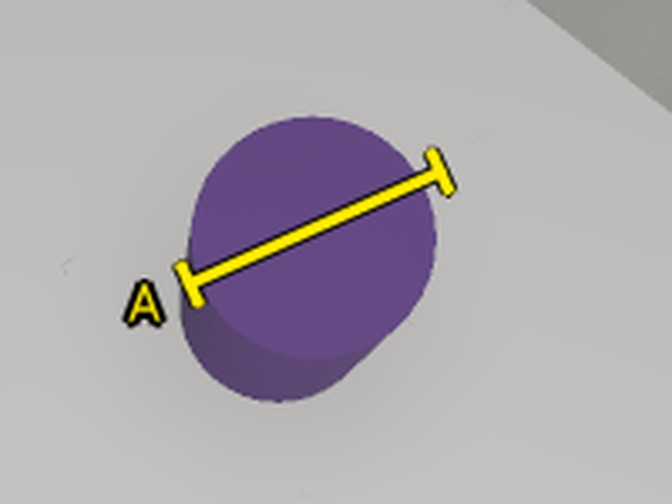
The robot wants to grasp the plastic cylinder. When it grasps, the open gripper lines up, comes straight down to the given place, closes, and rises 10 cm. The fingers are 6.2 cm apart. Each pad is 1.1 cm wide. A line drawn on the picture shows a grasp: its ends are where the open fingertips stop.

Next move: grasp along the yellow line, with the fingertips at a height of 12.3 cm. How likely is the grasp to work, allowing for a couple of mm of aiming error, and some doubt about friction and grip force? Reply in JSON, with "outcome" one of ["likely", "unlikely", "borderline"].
{"outcome": "unlikely"}
